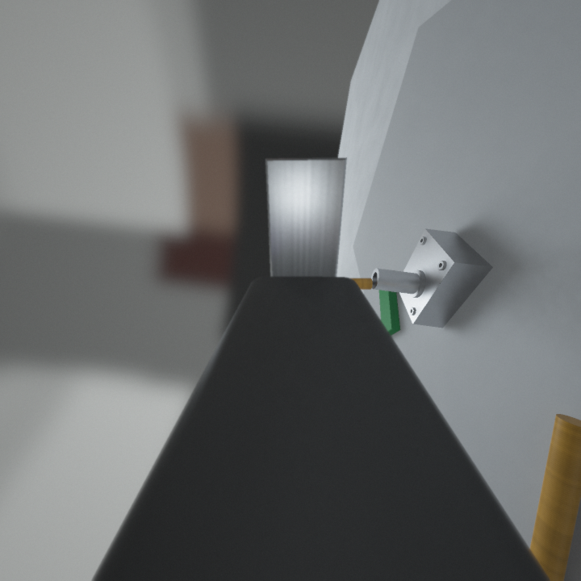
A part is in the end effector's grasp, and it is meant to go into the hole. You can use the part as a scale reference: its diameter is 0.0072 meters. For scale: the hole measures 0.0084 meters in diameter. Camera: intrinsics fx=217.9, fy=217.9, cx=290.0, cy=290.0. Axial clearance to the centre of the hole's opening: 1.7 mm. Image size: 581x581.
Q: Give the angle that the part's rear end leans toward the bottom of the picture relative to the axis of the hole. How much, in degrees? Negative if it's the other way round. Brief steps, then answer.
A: Leading end at (370, 283)
10 mm back along its center line: (354, 283)
If it were straight, that would be at (354, 281)
The difference has a component of 1.9 px toward the bottom of the picture
At about 1.6 px/mm, that's 1.9 / 1.6 = 1.2 mm
Its rear end leans asin(1.2 / 10) = 7° that way, so its leading end points toward the top of the picture
Answer: 7
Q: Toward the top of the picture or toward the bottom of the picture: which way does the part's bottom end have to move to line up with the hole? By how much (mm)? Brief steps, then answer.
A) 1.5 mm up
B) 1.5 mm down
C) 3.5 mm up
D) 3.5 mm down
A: Leading end at (370, 283), hole at (374, 278)
Gap along the axis ≈ 1.7 mm
Pushed straight in, it lands at (373, 284)
Its miss has a component of 5.6 px toward the bottom of the picture
Scale that way ≈ 1.62 px/mm
Offset = 5.6 / 1.62 = 3.5 mm
Answer: C
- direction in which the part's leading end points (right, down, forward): [1.00, 0.01, -0.03]
